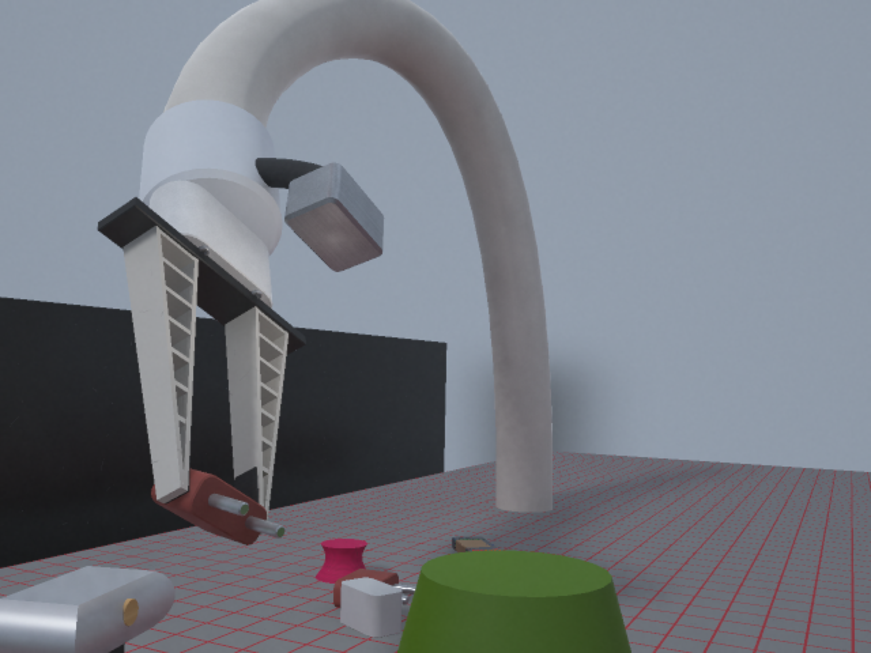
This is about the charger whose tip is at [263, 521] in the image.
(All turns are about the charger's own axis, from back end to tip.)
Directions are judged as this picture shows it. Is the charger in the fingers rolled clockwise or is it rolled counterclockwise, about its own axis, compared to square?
clockwise

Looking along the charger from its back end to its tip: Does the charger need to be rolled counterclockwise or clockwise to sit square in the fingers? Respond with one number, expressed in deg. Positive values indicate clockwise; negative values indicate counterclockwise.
+3
